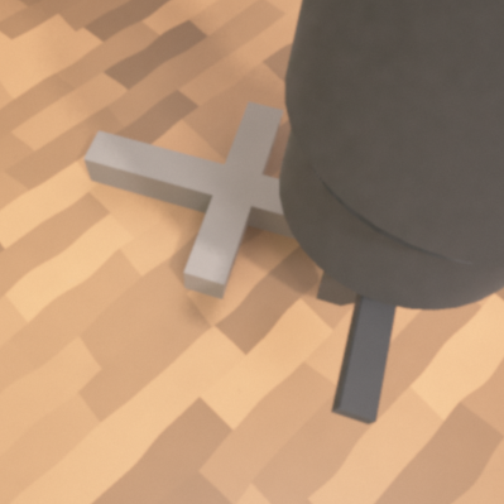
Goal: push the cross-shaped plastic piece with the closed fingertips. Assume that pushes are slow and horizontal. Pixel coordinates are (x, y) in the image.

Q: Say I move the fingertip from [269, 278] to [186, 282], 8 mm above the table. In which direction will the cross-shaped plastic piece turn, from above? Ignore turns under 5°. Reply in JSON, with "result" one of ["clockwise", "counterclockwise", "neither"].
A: {"result": "clockwise"}
